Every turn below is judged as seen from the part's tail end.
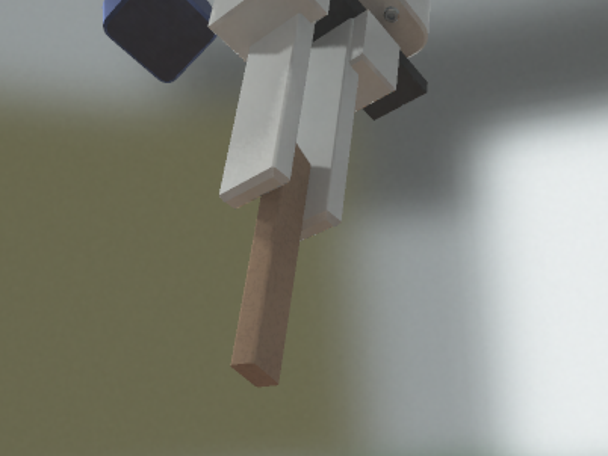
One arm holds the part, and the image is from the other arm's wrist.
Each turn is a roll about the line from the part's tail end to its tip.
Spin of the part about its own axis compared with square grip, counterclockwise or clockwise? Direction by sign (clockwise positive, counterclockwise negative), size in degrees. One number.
-17
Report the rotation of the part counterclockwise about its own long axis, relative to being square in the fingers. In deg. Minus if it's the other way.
17
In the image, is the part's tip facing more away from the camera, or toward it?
Toward
